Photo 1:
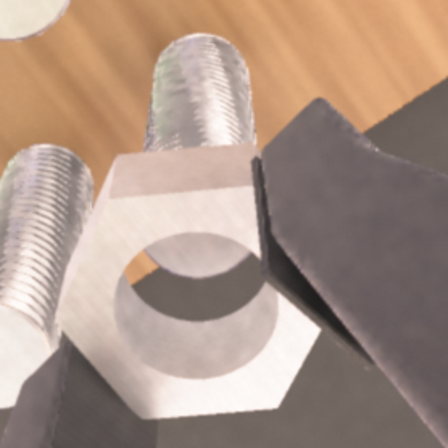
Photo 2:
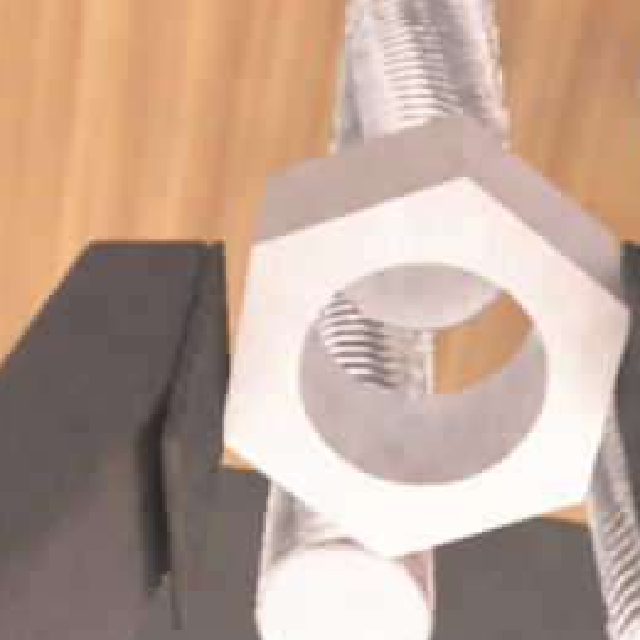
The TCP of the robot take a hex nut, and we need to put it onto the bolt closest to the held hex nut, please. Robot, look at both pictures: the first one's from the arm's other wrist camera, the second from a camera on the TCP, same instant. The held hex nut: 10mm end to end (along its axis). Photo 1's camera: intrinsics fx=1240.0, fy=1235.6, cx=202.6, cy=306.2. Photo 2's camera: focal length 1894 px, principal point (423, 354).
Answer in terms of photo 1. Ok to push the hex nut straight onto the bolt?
Yes. It's lined up and straight, so guide it straight on.
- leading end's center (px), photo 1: (196, 254)
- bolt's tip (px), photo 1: (197, 221)
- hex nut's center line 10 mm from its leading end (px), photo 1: (196, 306)
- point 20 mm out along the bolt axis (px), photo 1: (194, 322)
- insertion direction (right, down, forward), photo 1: [0.01, -0.44, 0.90]
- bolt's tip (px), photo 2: (421, 247)
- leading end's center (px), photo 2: (423, 294)
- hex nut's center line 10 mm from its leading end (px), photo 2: (423, 376)
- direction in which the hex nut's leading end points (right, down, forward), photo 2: [0.00, -0.44, 0.90]
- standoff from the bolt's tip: 7 mm
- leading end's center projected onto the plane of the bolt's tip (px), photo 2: (422, 245)
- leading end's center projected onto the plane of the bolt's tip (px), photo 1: (197, 223)
